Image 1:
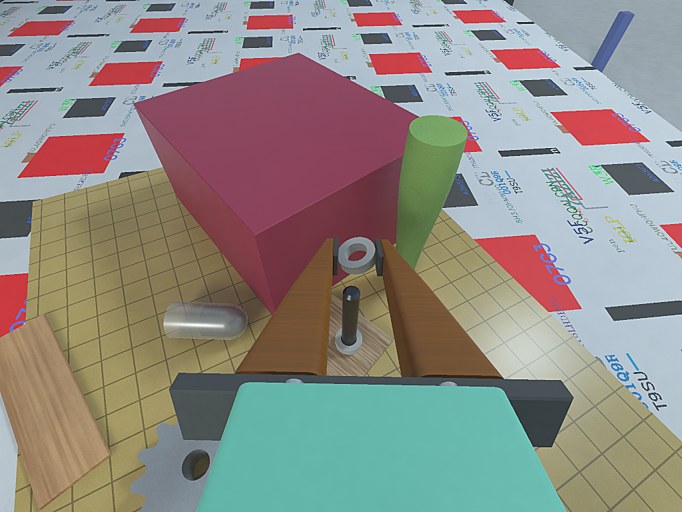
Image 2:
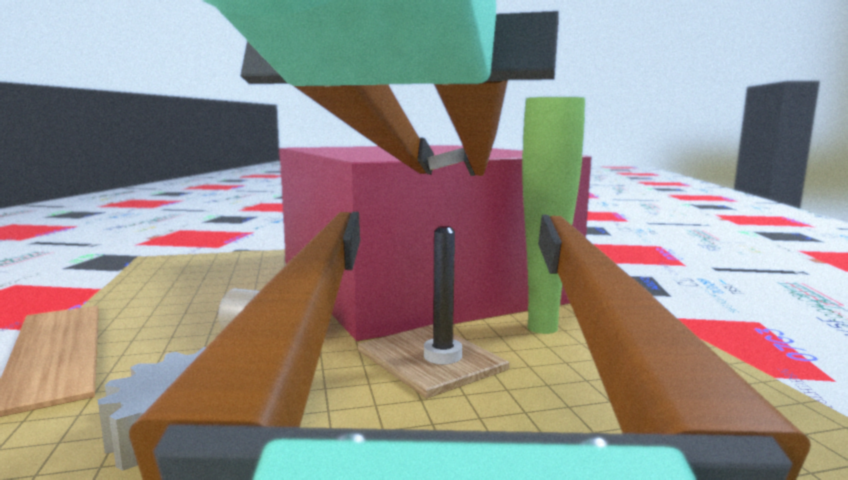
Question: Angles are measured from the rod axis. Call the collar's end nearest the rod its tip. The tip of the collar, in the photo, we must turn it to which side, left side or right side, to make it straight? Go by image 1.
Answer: left

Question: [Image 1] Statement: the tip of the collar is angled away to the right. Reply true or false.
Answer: true

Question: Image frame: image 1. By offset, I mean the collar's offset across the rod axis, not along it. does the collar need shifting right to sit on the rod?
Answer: no
